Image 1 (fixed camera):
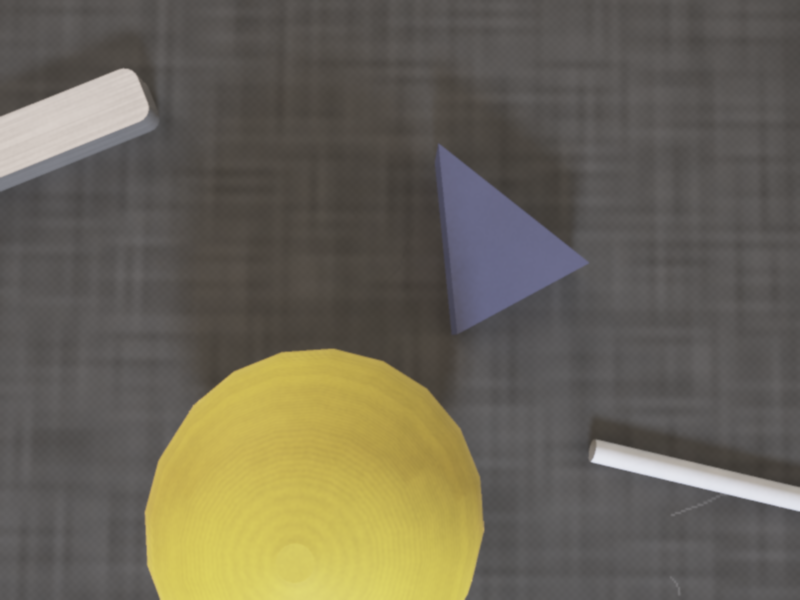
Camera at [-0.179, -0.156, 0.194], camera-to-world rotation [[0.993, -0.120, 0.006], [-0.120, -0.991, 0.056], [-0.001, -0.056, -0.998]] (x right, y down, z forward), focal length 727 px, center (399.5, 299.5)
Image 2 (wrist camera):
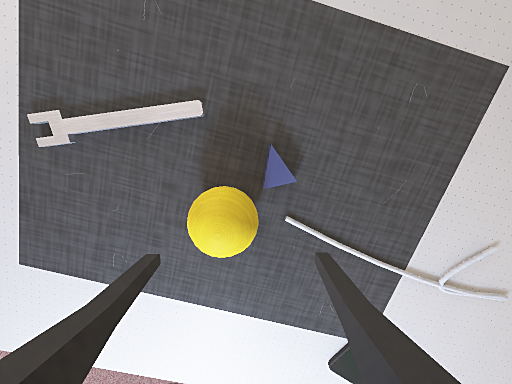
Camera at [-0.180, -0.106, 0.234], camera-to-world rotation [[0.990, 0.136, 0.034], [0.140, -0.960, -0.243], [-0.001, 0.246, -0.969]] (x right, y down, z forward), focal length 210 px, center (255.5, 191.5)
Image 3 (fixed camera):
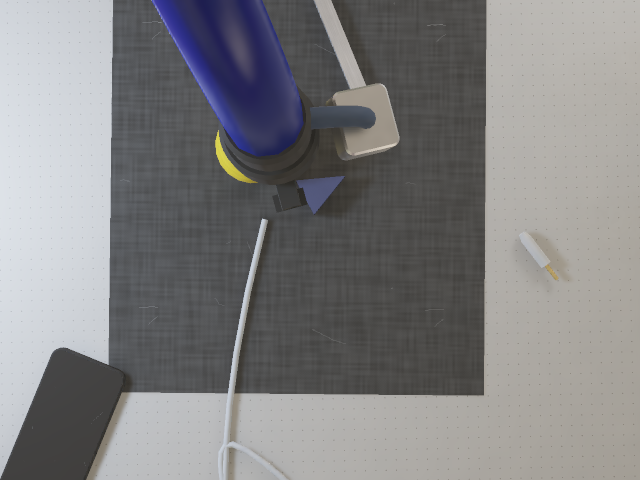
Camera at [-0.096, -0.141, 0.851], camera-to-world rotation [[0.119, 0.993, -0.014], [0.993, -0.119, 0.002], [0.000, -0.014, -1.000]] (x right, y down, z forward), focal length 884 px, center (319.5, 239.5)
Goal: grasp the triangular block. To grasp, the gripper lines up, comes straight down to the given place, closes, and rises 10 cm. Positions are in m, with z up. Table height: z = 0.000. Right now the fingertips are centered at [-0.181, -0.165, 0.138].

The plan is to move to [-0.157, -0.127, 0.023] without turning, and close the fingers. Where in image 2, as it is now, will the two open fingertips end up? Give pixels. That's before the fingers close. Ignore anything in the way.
[236, 164] and [315, 163]

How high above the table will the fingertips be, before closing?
0.023 m

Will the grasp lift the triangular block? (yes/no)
no

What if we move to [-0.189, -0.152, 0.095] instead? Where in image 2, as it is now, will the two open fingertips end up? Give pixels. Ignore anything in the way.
[177, 205] and [291, 204]

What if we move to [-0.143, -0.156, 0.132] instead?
[237, 246] and [386, 245]

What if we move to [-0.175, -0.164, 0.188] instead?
[104, 356] and [386, 355]

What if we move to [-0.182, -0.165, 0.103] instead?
[182, 229] and [299, 228]

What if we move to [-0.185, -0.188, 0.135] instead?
[155, 290] and [298, 289]

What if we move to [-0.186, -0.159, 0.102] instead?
[176, 219] and [294, 218]

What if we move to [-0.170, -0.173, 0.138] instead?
[181, 273] and [332, 272]
